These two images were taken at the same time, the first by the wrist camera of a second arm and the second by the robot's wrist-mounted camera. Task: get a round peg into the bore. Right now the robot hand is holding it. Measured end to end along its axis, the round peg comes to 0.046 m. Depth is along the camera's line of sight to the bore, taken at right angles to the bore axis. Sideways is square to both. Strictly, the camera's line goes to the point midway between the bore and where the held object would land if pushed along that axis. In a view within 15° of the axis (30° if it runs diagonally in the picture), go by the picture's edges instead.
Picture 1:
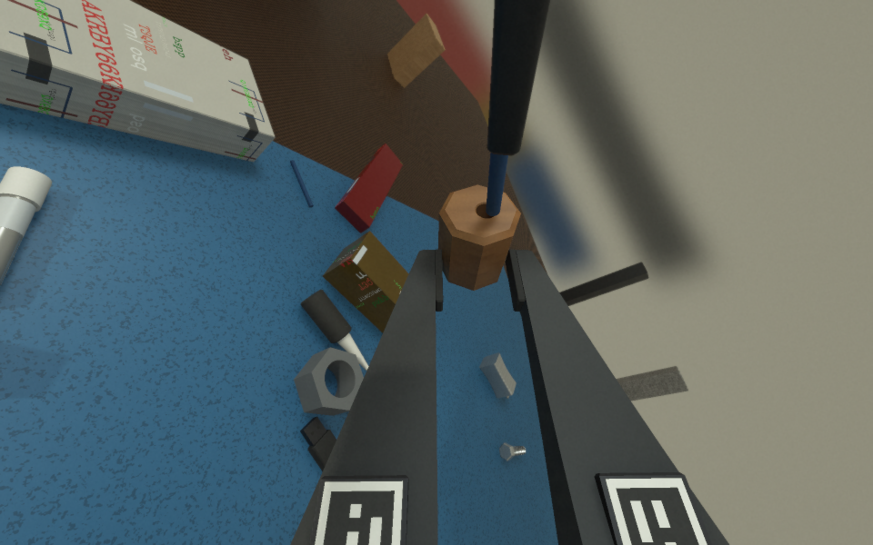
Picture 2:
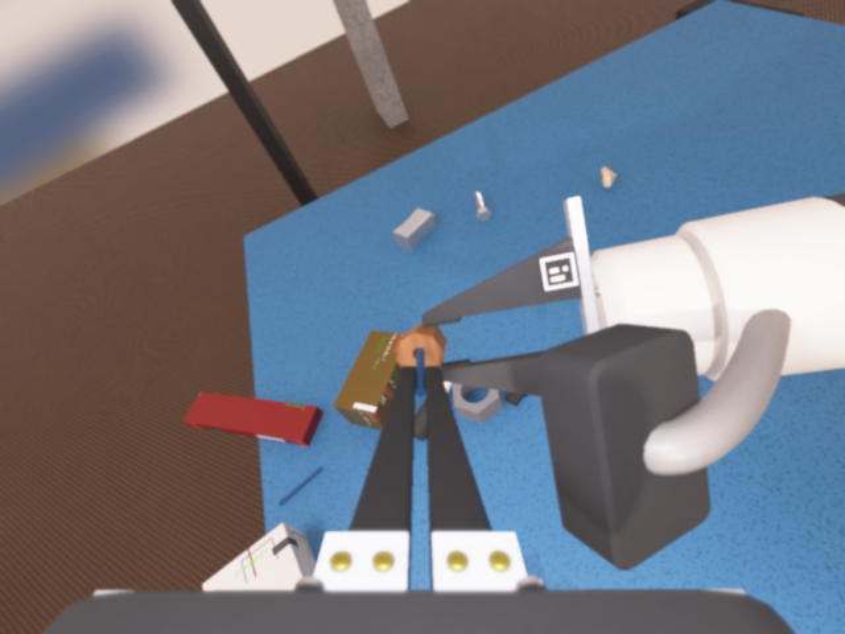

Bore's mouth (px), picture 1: (486,210)
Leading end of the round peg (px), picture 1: (492,210)
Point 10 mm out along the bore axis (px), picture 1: (491,183)
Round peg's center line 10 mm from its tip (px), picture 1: (495,186)
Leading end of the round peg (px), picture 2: (420,351)
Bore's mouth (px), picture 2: (418,354)
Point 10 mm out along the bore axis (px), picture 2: (415,359)
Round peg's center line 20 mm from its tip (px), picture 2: (420,366)
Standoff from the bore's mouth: 1.5 mm
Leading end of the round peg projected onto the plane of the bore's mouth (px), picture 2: (420,350)
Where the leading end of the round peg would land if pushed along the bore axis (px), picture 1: (492,214)
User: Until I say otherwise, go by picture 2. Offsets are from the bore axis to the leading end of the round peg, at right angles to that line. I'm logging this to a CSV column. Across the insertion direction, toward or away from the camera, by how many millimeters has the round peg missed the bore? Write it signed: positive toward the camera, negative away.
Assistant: 2.2
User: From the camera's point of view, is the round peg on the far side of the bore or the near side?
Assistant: The near side
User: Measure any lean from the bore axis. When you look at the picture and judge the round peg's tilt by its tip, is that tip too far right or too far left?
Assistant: The tip is too far left.
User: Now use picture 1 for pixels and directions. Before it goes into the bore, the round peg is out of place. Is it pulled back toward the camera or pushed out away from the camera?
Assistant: Pulled back
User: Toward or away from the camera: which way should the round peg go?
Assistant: Away from the camera
